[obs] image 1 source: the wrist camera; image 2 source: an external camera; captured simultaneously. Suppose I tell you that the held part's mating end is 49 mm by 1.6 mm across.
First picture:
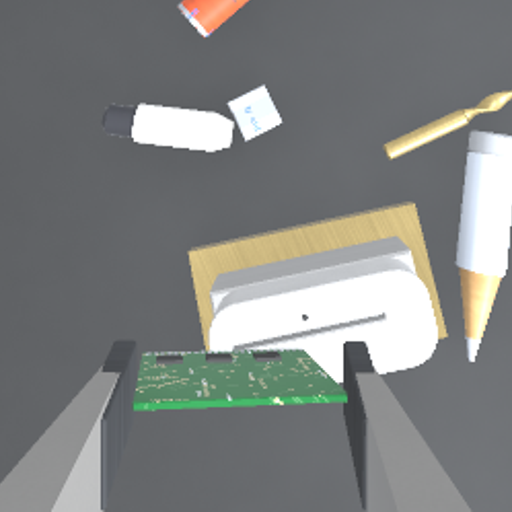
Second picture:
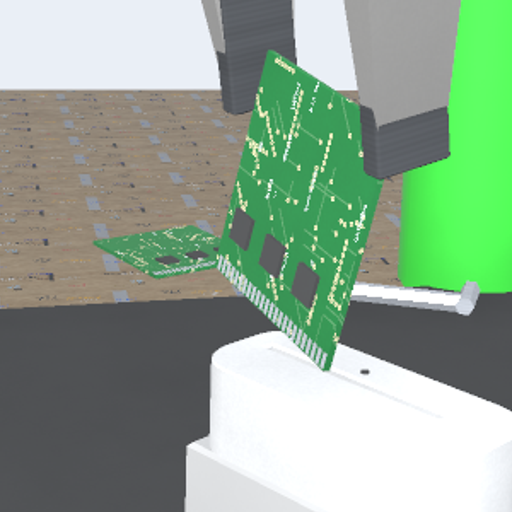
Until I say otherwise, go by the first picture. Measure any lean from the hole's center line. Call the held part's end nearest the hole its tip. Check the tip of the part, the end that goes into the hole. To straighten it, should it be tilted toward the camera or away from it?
Toward the camera
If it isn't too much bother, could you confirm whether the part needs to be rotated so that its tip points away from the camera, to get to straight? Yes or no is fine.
No
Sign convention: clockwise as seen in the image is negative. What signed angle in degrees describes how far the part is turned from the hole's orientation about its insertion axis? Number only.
-12
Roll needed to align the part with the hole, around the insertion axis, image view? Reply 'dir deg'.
ccw 12
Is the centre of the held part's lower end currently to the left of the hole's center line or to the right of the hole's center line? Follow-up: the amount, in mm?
Left, 25 mm
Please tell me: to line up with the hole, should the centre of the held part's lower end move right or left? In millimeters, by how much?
Right, 25 mm
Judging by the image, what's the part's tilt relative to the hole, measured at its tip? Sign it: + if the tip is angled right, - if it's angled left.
-9°
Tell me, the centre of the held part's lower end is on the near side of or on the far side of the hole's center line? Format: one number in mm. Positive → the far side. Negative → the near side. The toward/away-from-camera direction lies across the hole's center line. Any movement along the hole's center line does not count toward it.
7
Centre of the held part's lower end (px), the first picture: (223,353)
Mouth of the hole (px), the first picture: (308,332)
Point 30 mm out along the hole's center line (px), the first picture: (311,367)
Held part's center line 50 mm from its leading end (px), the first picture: (241,397)
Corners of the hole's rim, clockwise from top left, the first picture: (230,345), (383,312), (385,319), (232,352)
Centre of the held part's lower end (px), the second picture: (268,316)
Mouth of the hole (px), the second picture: (350,378)
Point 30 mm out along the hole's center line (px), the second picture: (357,241)
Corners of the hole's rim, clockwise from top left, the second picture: (265,346), (272,343), (445,414), (438,417)
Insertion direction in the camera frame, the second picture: [-0.06, 0.97, 0.22]
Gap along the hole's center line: 6 mm
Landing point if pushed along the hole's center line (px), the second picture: (267,341)
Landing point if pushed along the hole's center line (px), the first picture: (225,346)
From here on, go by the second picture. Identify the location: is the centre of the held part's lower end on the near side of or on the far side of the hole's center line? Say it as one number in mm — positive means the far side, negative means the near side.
19
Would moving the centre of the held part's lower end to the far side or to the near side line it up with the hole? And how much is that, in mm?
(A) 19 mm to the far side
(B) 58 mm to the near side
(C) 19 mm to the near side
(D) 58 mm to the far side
C
